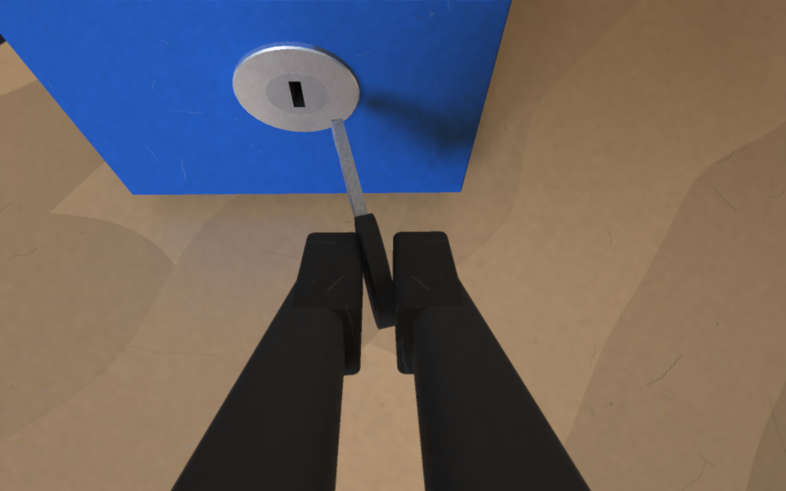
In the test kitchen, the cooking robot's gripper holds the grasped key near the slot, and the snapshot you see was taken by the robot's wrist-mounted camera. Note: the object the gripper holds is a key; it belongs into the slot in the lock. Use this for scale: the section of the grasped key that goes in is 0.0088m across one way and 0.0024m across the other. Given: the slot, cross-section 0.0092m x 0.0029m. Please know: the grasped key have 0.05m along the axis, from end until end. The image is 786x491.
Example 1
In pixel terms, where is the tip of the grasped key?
[336, 123]
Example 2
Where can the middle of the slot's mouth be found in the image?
[297, 94]
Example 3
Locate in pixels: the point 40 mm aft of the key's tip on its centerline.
[376, 275]
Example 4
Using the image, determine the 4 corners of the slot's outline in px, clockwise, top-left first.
[288, 81], [300, 81], [305, 107], [293, 107]
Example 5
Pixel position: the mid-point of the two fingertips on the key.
[377, 262]
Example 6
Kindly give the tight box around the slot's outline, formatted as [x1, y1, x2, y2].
[288, 81, 305, 107]
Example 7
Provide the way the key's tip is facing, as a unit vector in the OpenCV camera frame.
[-0.24, -0.85, 0.46]
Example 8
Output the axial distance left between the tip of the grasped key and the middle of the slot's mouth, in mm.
10.6 mm
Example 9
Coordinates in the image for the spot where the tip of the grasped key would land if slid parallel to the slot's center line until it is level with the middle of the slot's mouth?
[337, 87]
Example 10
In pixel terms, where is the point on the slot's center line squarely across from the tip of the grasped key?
[294, 130]
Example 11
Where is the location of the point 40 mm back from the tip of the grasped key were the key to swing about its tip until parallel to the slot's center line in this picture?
[331, 286]
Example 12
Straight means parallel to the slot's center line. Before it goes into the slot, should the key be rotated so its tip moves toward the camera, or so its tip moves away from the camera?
It should be rotated so its tip moves toward the camera.
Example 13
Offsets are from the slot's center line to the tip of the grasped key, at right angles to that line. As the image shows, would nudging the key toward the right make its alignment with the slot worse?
Yes
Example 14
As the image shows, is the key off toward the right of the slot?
Yes
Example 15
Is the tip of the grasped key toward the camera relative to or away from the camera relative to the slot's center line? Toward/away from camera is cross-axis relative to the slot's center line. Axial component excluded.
Toward
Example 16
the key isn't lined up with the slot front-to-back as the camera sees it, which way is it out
forward, toward the camera
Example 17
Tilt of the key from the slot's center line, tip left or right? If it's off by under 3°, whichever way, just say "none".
Left
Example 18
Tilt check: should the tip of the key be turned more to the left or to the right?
right
